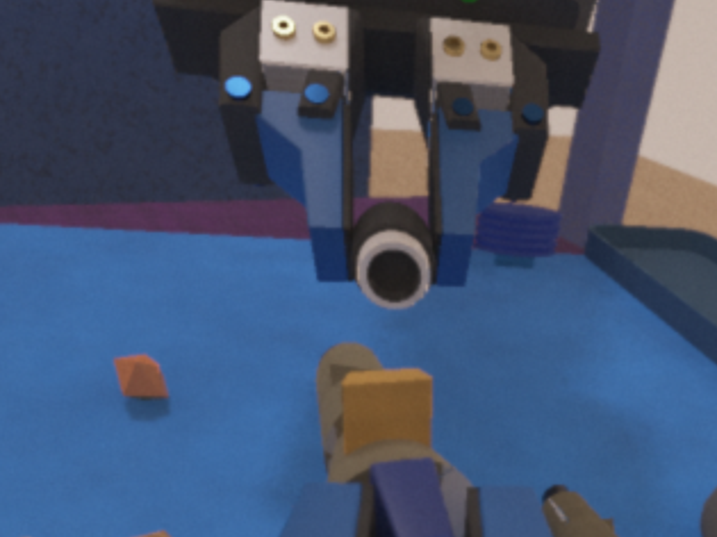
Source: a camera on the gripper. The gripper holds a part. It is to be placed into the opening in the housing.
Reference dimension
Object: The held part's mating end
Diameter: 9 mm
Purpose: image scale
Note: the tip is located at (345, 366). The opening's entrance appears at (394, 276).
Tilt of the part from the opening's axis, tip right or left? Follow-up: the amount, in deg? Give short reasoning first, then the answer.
Tip at (345, 366)
30 mm back along its center line: (377, 458)
If it were straight, that would be at (336, 459)
The difference has a component of 40.2 px right
At about 7.37 px/mm, that's 40.2 / 7.37 = 5.5 mm
Its tail end leans asin(5.5 / 30) = 11° that way, so its tip points left
Answer: Left, 11°

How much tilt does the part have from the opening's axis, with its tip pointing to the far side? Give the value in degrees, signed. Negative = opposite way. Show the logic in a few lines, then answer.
If it were straight, the part would be seen about 25° from end-on
It's seen about 26° from end-on
Its tail end leans 26 - 25 = 1° to the far side, so its tip points to the near side
Answer: -1

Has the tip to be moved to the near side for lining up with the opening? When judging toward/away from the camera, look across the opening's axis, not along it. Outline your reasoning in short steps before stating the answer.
Tip at (345, 366), opening at (394, 276)
Gap along the axis ≈ 22.7 mm
Pushed straight in, it lands at (349, 317)
Its miss has a component of 44.6 px to the far side
Scale that way ≈ 4.93 px/mm
Offset = 44.6 / 4.93 = 9.0 mm
Answer: Yes

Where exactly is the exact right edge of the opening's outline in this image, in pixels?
(419, 278)
